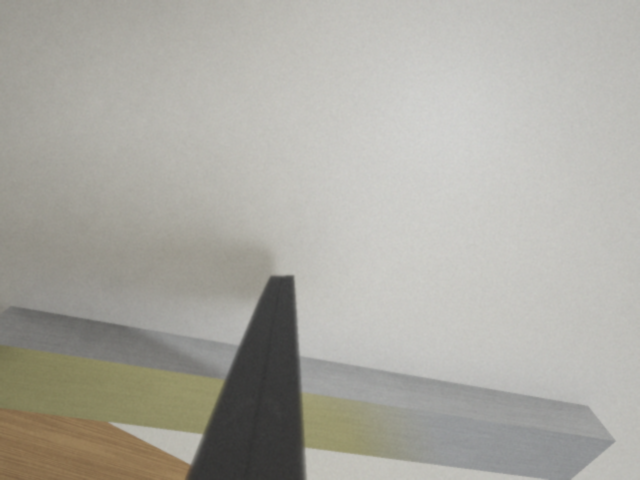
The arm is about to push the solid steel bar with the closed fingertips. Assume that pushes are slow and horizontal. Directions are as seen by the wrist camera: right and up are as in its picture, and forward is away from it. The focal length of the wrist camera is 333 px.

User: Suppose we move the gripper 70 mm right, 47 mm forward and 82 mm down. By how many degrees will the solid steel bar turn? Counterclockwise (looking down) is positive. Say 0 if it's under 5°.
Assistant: -19

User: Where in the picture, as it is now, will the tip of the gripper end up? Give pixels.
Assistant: [454, 465]

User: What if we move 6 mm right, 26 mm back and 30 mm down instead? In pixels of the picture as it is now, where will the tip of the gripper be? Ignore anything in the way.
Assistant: [297, 457]
